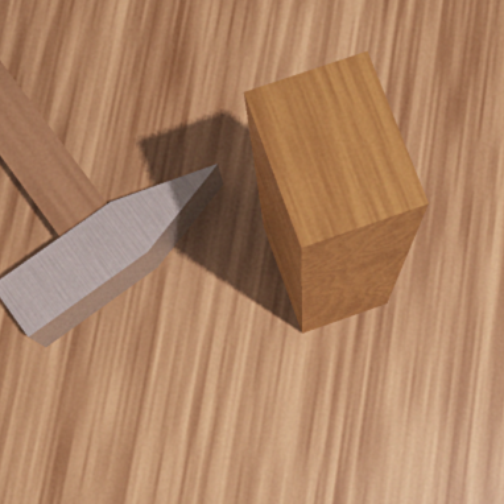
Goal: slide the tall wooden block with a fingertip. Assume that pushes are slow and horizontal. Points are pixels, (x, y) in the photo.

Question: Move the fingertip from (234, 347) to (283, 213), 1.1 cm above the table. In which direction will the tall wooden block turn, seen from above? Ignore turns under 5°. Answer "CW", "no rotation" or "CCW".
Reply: CW
